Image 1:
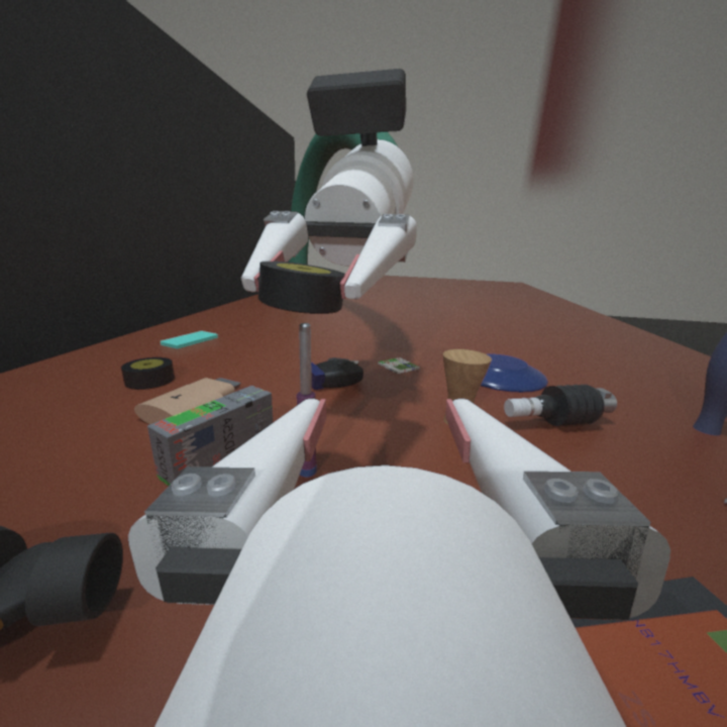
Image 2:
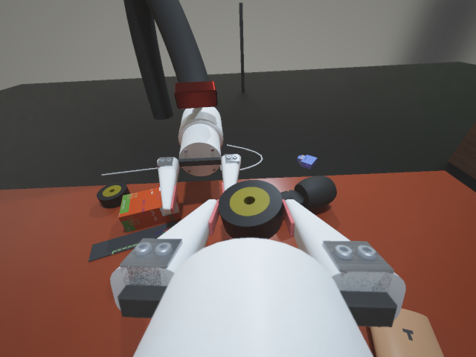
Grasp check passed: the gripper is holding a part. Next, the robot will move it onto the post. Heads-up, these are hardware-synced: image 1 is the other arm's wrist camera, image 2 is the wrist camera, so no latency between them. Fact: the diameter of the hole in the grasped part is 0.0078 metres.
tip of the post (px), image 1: [304, 323]
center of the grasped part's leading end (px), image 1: [300, 303]
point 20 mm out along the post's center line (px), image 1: [303, 286]
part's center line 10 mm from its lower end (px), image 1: [302, 284]
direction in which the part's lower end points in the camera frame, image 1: [-0.15, 0.93, 0.34]
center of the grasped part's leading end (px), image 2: [252, 218]
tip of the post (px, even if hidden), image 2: [251, 231]
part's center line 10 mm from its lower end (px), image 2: [250, 208]
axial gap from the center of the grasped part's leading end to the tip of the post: 11 mm
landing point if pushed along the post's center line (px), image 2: [252, 227]
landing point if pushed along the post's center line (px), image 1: [301, 325]
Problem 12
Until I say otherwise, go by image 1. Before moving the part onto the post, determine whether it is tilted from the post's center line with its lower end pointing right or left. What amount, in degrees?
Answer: left, 7 degrees
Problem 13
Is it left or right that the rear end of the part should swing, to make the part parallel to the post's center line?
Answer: left
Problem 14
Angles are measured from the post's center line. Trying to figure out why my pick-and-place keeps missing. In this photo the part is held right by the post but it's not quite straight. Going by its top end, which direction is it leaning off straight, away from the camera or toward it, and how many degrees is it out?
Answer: Toward the camera, 2°
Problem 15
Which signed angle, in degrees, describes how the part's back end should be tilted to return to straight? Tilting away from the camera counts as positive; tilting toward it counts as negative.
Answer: +2°
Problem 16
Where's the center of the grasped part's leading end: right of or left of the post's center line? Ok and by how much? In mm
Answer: left, 2 mm
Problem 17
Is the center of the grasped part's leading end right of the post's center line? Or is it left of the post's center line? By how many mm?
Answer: left, 2 mm
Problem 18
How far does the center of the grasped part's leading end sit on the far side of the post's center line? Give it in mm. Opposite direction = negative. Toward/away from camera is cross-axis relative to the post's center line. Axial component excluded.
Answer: -3
